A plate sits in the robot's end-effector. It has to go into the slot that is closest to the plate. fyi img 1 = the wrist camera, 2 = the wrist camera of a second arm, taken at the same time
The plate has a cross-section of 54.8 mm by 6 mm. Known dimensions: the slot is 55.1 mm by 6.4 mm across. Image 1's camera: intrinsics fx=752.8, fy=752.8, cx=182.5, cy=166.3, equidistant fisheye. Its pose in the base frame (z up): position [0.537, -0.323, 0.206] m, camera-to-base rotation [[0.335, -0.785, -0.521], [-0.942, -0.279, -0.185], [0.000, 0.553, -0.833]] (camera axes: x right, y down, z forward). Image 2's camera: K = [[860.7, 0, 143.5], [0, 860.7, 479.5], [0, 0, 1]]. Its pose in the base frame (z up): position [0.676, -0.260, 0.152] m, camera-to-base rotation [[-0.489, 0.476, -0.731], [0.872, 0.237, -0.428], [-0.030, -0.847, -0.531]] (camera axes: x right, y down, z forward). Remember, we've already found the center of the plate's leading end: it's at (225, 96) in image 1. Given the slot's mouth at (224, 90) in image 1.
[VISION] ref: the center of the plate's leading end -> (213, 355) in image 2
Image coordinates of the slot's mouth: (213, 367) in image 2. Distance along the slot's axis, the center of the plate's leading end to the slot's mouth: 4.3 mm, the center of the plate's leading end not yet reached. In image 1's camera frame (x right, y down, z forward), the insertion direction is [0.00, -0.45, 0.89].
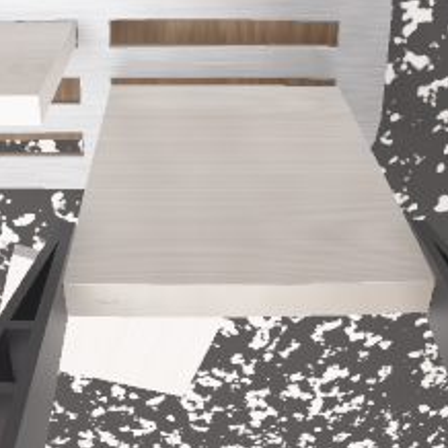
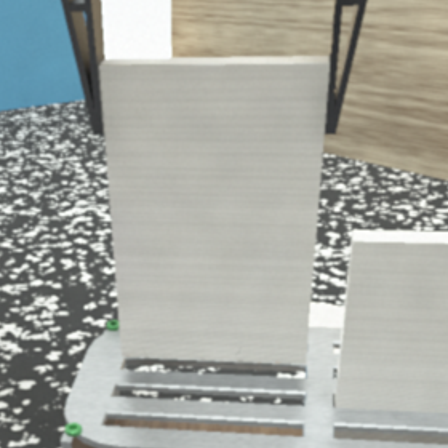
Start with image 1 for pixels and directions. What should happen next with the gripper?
It's lined up and straight, so push it straight in.
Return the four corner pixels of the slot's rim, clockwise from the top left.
(112, 78), (335, 79), (333, 103), (113, 102)
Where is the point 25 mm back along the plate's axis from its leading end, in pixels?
(230, 139)
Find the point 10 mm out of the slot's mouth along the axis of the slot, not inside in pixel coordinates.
(226, 105)
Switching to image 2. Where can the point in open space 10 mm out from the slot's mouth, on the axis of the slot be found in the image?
(213, 338)
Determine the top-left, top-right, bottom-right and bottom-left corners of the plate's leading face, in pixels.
(125, 346), (306, 353), (305, 364), (121, 356)
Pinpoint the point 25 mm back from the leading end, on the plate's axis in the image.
(213, 278)
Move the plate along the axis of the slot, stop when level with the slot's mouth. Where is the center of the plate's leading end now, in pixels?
(213, 367)
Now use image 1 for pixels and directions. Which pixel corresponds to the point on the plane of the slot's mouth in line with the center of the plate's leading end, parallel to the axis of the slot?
(224, 90)
